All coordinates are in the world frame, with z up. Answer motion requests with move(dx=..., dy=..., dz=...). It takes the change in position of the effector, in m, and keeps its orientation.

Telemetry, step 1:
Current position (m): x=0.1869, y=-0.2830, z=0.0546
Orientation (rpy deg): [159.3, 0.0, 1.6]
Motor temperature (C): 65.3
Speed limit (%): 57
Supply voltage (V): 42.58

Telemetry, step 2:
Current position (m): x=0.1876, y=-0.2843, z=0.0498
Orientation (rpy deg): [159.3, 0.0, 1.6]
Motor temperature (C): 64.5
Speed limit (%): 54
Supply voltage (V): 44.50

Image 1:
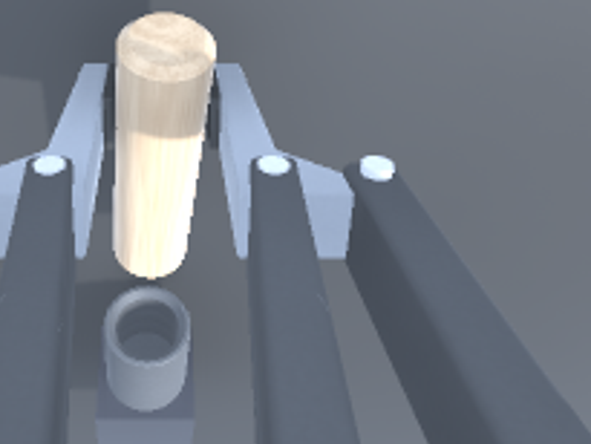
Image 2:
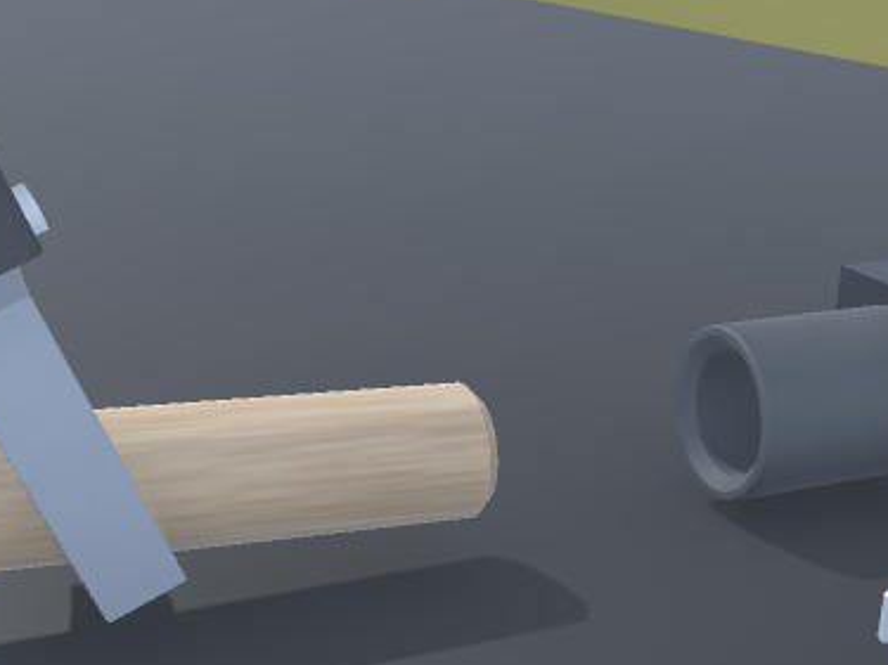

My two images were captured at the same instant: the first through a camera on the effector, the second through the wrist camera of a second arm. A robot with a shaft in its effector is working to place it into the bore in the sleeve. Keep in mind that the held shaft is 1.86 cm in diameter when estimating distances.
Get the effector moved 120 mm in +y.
move(dx=0.0000, dy=0.1200, dz=0.0000)
